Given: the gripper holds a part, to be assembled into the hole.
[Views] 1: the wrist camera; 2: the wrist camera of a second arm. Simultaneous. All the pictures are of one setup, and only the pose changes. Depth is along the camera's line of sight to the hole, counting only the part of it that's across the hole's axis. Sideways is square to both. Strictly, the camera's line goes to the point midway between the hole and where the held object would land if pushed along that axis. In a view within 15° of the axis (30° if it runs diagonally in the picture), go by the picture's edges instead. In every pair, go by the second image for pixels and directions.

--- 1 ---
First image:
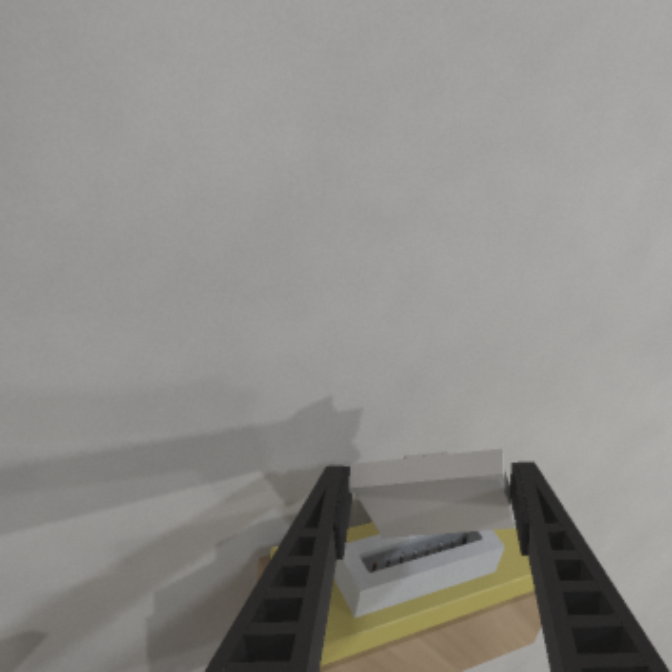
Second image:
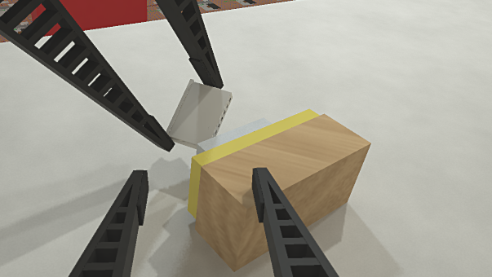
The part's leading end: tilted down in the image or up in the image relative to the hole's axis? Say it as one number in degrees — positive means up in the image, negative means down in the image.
21

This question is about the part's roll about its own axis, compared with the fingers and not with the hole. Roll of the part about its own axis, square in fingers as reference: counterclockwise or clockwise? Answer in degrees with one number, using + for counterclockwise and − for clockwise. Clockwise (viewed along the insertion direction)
-4

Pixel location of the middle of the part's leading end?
(220, 122)

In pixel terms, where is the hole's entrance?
(230, 142)

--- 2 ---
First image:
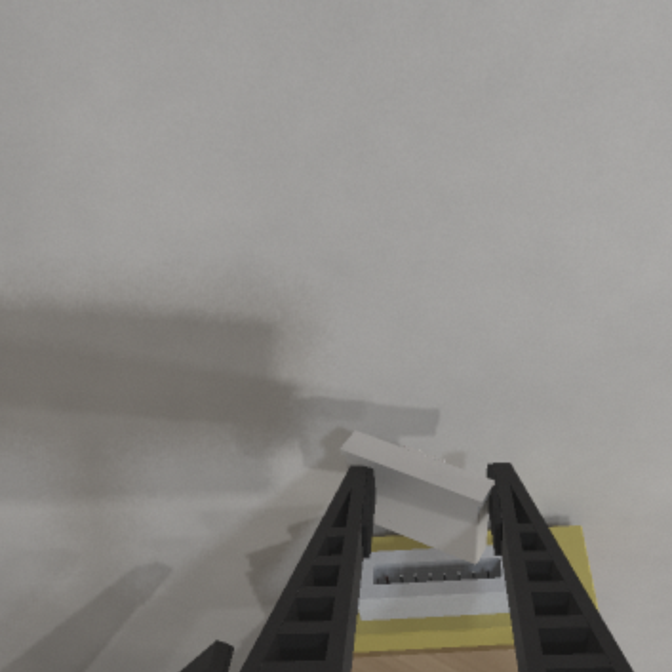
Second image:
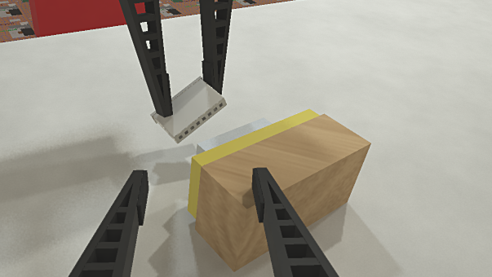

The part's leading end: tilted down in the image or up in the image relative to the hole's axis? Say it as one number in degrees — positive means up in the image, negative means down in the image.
-2

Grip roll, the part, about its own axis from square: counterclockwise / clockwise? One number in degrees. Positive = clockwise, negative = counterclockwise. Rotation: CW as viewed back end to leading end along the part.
28

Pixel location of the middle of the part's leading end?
(201, 120)

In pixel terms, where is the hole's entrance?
(230, 142)

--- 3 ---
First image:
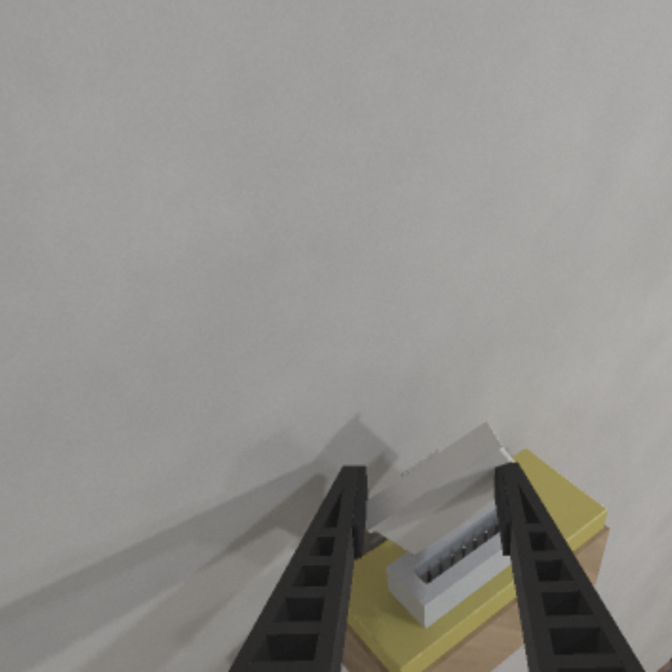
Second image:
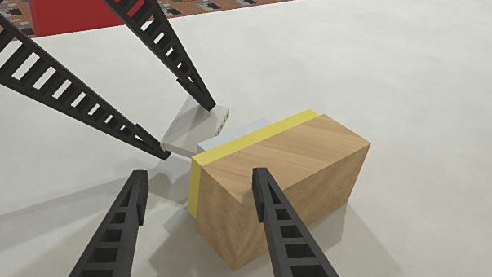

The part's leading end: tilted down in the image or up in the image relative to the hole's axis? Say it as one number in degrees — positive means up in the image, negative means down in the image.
21

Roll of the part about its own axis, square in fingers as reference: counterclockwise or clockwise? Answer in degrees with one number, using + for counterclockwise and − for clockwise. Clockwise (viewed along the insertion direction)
25

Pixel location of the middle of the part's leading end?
(217, 135)

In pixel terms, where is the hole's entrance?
(230, 142)

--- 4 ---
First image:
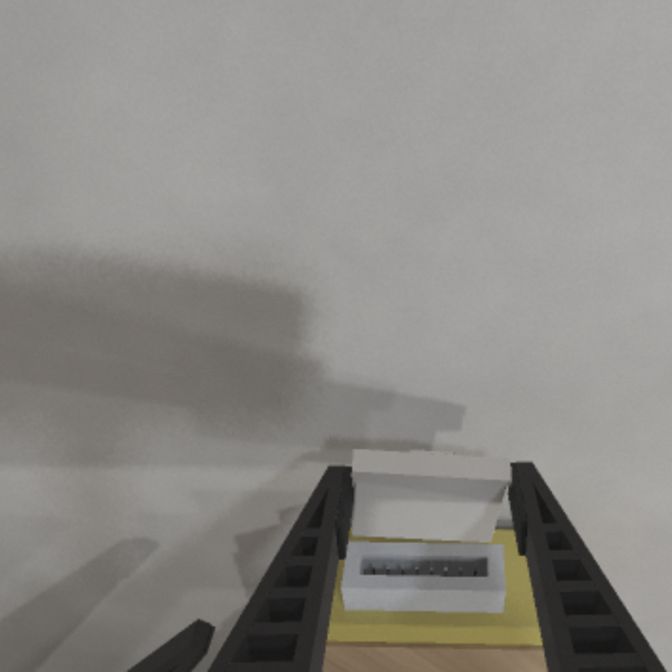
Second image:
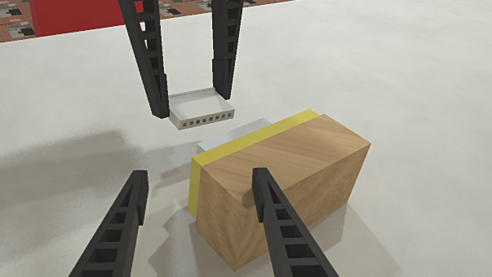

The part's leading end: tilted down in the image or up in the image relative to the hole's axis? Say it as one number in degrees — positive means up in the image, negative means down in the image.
-5

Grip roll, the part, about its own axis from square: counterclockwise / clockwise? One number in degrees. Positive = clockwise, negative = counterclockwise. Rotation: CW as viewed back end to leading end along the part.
0

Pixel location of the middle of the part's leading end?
(207, 119)

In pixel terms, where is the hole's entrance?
(230, 142)

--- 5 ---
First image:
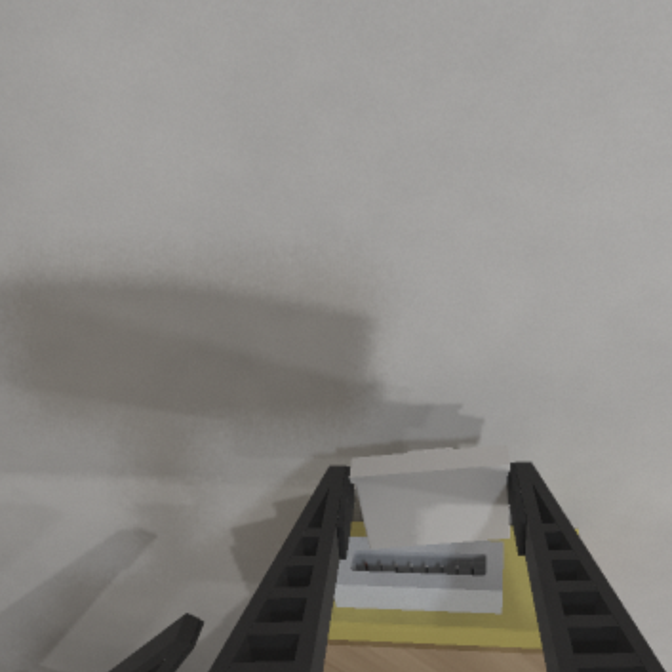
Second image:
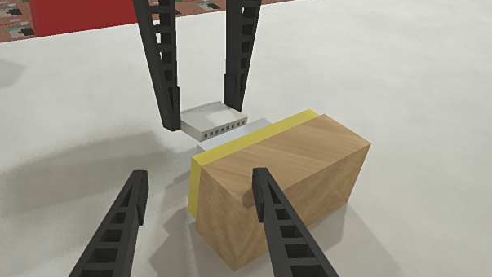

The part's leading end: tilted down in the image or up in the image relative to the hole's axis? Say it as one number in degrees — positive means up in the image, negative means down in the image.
7

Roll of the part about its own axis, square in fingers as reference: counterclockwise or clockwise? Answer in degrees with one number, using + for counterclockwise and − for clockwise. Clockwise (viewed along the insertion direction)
0

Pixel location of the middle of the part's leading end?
(225, 129)

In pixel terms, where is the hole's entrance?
(230, 142)

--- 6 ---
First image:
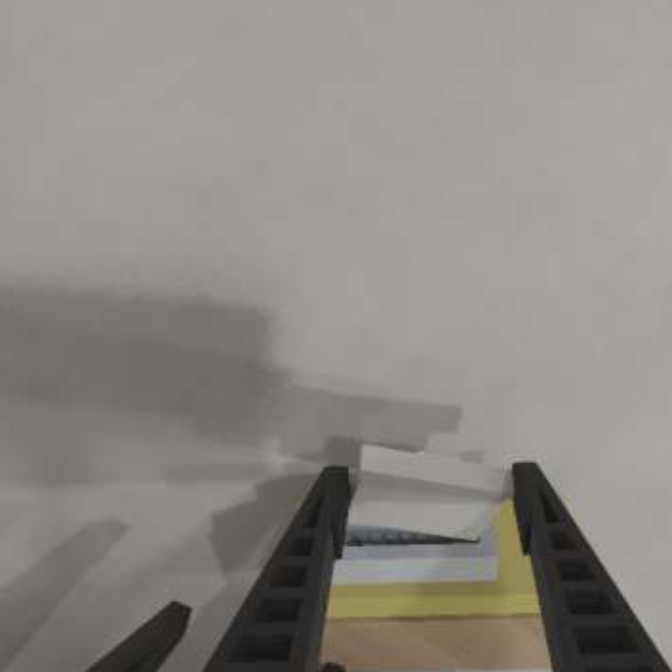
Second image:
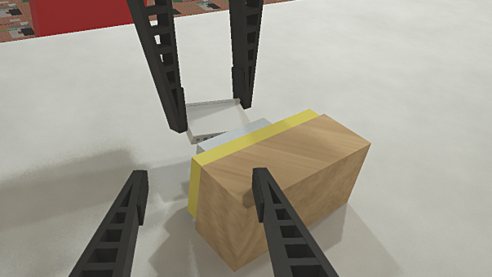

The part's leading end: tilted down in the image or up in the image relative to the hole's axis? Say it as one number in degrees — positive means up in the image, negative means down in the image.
-18

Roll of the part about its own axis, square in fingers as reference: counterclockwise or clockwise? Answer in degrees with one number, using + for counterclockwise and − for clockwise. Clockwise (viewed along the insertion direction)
-1

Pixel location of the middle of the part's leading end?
(223, 136)

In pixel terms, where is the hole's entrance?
(230, 142)
